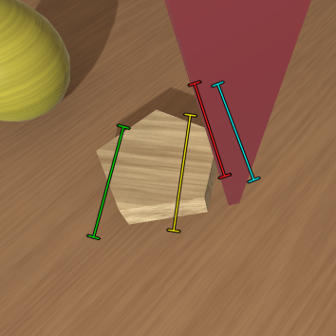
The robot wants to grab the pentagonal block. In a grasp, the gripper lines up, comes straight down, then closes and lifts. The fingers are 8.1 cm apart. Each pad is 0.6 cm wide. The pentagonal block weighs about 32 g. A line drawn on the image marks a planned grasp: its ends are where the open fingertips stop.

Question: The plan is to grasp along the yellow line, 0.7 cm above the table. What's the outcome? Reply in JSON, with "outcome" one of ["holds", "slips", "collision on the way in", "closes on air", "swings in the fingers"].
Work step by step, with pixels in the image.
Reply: Open fingertips: (173, 230) and (190, 115)
Way in: clear.
The fingers overlap it by 0.9 cm from their tips.
Width at the pads: 5.7 cm
Once gripped, the pads press on it about 20° from head-on.
Weight: about 32 g
Center of mass: (162, 166), 1.2 cm horizontally from the middle of where it's gripped
The pads can hold that.
Answer: {"outcome": "holds"}
